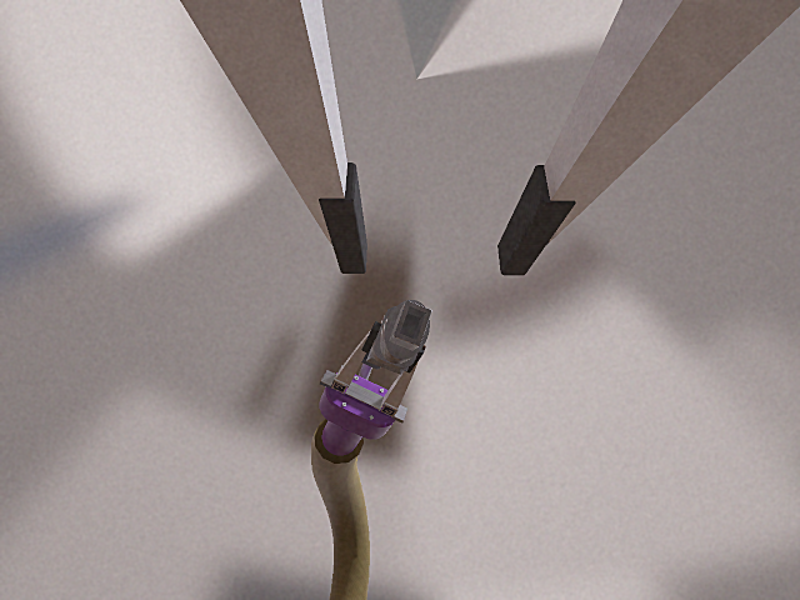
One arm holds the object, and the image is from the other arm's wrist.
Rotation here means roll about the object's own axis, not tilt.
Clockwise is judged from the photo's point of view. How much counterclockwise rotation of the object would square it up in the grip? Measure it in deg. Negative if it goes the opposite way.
-4

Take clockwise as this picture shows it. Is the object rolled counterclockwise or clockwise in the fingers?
counterclockwise

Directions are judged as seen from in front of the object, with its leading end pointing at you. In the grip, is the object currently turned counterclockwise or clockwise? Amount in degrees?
counterclockwise, 4°

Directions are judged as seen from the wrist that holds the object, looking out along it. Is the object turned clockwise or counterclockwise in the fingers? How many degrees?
clockwise, 4°
